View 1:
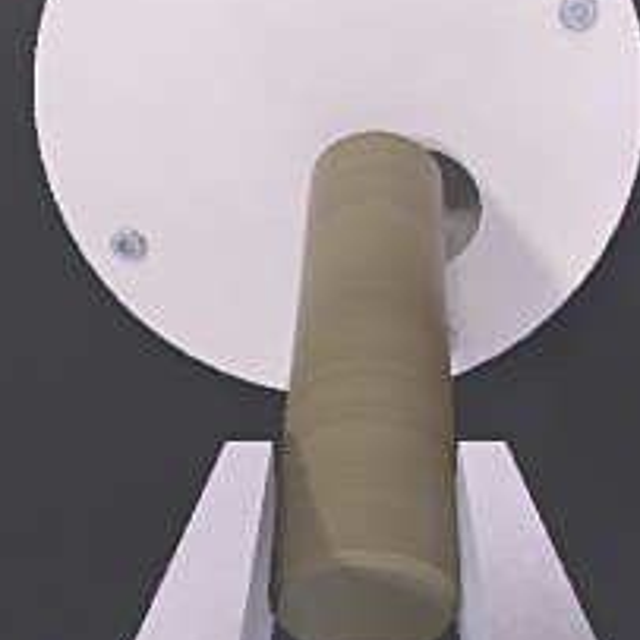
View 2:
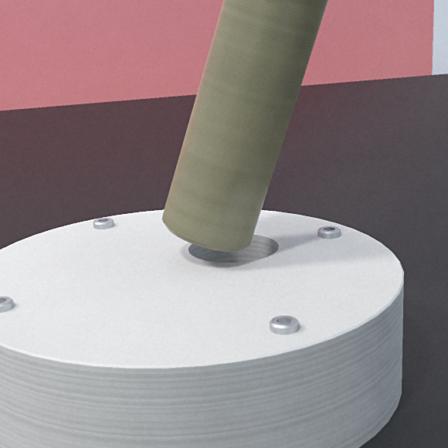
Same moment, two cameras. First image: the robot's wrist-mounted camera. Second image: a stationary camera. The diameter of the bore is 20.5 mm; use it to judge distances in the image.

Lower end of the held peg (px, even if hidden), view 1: (376, 183)
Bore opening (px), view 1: (417, 211)
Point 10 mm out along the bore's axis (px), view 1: (420, 233)
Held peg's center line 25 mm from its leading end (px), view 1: (372, 295)
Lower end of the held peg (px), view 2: (205, 234)
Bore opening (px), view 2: (233, 247)
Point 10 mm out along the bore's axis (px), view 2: (231, 205)
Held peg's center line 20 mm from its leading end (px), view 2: (231, 147)
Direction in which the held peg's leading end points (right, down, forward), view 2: [-0.27, 0.92, 0.30]
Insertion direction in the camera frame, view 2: [0.06, 0.95, 0.29]
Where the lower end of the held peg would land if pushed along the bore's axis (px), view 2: (206, 258)
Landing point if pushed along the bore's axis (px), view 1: (375, 171)

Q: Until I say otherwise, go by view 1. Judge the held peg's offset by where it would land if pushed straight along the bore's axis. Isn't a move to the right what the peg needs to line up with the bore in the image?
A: Yes

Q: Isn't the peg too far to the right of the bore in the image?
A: No

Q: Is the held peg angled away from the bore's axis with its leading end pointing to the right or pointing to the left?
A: Right

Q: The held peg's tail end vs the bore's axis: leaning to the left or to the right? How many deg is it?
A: Left, 3°

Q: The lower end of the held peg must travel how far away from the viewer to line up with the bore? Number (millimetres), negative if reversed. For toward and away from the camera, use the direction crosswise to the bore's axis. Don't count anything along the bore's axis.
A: 7.1

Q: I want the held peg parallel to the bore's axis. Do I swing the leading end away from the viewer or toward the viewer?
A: Away

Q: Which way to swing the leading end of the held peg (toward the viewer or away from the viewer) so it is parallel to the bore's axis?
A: Away
